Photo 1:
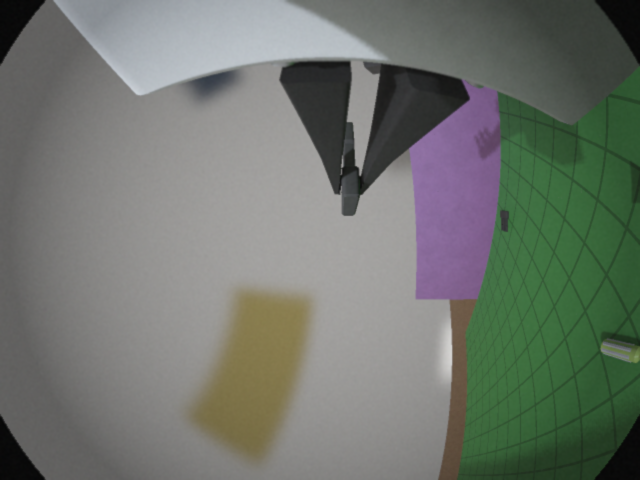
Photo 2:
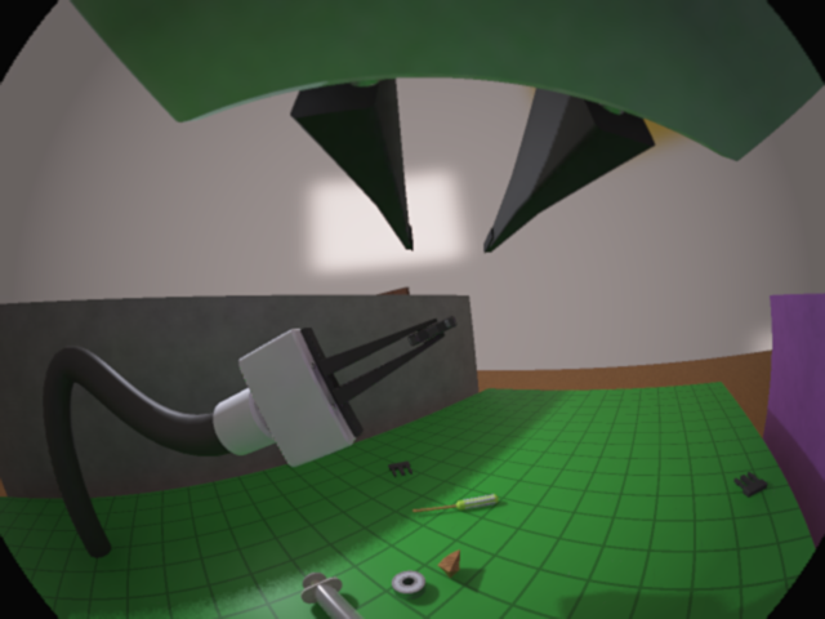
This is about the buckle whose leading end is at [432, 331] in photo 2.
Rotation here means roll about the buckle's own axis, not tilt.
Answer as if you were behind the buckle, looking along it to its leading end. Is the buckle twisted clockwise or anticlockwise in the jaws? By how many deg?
2° anticlockwise

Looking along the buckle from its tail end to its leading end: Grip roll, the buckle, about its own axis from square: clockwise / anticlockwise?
Anticlockwise

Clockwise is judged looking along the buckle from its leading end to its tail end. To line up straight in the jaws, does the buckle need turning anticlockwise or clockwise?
Anticlockwise
